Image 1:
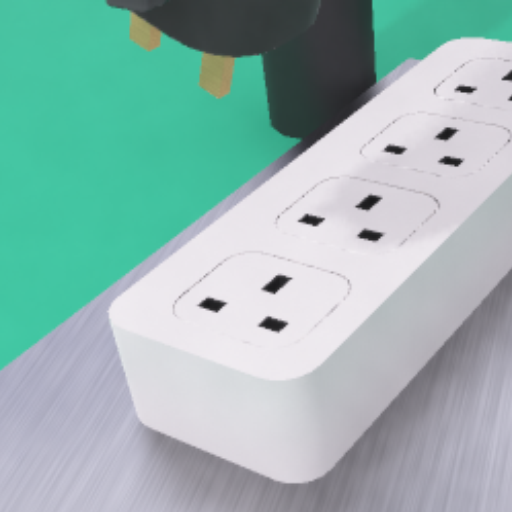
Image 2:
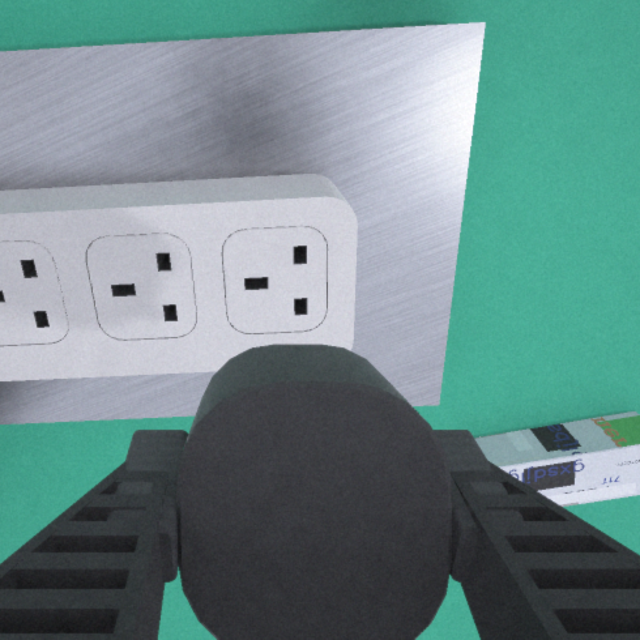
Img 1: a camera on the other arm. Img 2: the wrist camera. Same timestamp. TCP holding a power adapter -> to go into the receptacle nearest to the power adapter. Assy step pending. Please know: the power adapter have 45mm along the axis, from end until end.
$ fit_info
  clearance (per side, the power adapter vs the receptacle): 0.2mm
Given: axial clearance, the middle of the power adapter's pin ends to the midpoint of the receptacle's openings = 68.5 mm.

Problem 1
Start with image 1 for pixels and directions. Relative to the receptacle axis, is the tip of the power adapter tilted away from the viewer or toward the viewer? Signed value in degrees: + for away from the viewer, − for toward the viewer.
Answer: 14
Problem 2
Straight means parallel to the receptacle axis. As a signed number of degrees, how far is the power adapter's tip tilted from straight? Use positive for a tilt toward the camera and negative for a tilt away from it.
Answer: -14°
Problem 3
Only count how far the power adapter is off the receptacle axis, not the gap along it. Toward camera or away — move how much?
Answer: 4.1 mm toward the camera.
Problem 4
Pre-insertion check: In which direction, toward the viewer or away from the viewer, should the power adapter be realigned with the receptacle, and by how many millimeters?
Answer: Toward the viewer, 4.1 mm
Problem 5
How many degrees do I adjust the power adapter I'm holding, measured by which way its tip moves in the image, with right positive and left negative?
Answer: 16°
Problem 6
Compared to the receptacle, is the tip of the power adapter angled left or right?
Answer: Left.
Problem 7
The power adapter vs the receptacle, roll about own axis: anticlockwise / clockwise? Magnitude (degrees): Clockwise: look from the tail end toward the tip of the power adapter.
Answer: 2° clockwise
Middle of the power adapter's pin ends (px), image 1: (204, 53)
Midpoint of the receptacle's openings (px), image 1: (261, 297)
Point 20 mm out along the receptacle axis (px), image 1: (252, 235)
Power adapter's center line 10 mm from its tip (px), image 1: (209, 14)
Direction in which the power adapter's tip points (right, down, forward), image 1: [-0.20, 0.53, 0.82]
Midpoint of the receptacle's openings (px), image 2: (275, 282)
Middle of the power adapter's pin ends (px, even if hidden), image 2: (292, 420)
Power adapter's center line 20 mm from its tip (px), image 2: (299, 456)
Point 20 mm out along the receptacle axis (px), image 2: (279, 307)
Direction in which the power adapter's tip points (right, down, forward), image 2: [0.03, -0.01, 1.00]
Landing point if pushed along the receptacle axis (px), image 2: (276, 296)
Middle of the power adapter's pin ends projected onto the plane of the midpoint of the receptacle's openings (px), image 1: (245, 291)
